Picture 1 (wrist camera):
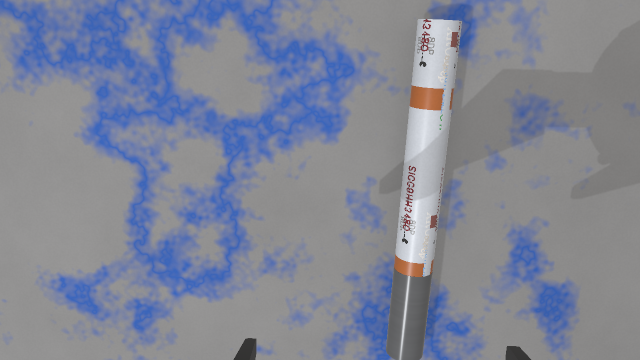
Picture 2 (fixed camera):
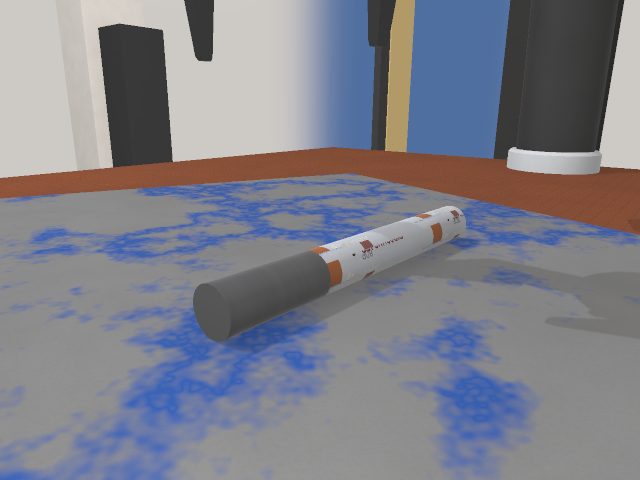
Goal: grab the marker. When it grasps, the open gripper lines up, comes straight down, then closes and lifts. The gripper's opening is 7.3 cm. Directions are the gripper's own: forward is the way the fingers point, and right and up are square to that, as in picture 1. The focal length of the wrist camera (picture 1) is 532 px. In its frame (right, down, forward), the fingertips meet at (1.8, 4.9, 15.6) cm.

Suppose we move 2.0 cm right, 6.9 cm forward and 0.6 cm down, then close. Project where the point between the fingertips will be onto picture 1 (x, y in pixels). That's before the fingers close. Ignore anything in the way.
(414, 267)

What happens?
It's held firmly, and lifts cleanly.
